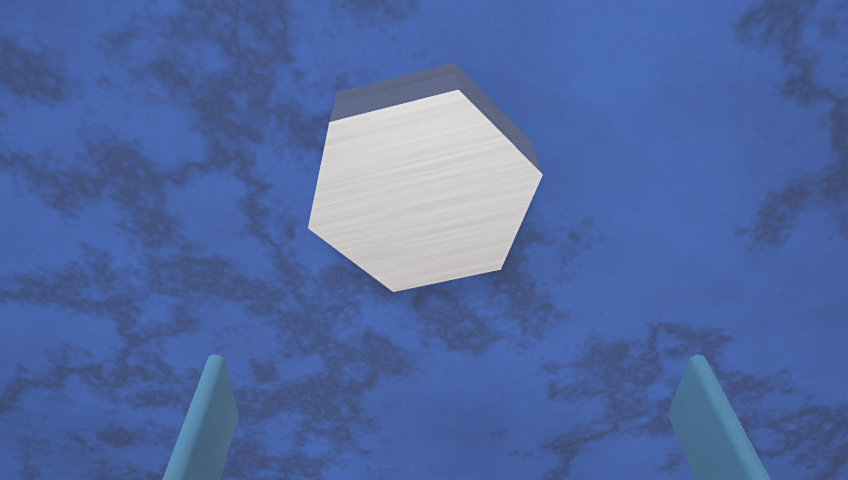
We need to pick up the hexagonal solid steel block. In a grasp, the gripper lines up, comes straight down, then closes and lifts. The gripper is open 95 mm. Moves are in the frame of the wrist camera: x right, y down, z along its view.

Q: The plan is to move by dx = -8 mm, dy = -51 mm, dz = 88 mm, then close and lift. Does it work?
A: Yes.

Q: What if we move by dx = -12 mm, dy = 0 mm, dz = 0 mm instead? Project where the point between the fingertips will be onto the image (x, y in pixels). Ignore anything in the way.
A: (402, 386)

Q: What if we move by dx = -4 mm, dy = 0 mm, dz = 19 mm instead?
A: (436, 365)

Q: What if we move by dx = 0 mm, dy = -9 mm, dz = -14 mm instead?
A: (460, 352)

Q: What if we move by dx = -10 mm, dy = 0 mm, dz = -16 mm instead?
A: (406, 402)
